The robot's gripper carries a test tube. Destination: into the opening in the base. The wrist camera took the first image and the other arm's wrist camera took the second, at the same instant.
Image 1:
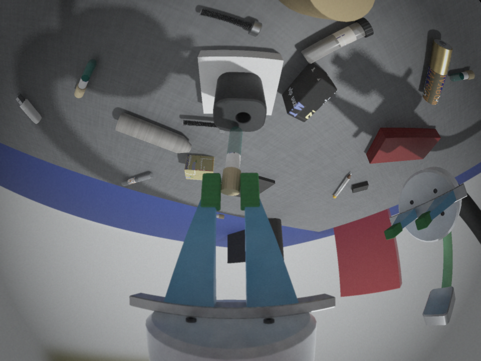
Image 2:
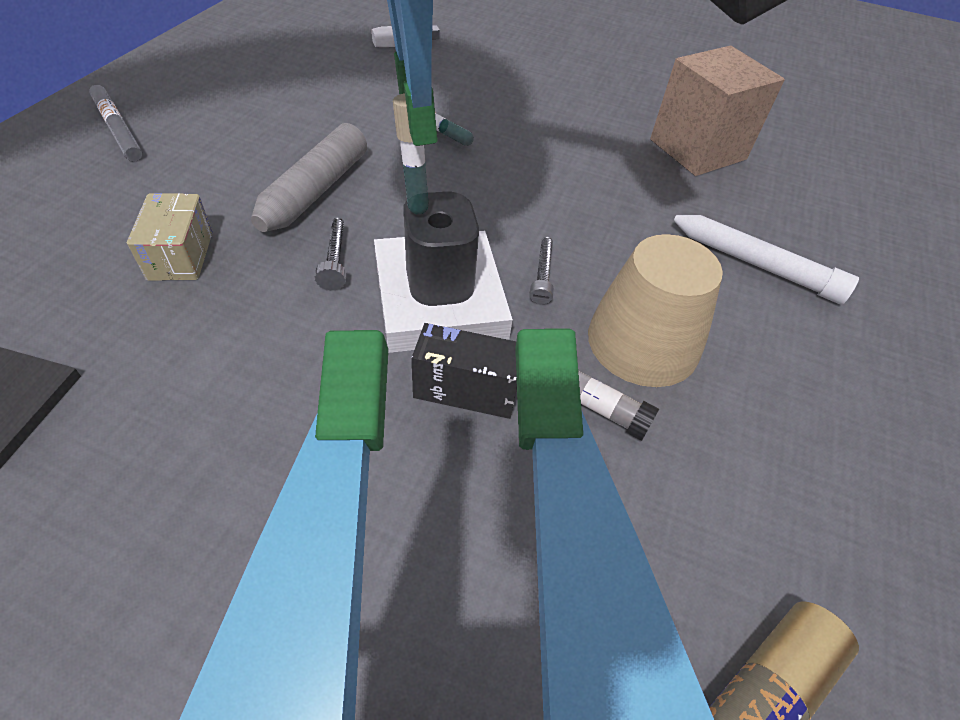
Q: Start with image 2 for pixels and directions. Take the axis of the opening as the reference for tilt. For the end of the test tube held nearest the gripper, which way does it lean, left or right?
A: left
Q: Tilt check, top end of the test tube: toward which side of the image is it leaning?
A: Left
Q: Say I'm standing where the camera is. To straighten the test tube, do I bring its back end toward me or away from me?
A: Toward
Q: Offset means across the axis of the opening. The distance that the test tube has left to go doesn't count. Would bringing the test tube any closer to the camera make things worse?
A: No
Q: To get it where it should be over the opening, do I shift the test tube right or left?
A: right
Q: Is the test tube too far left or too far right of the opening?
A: left
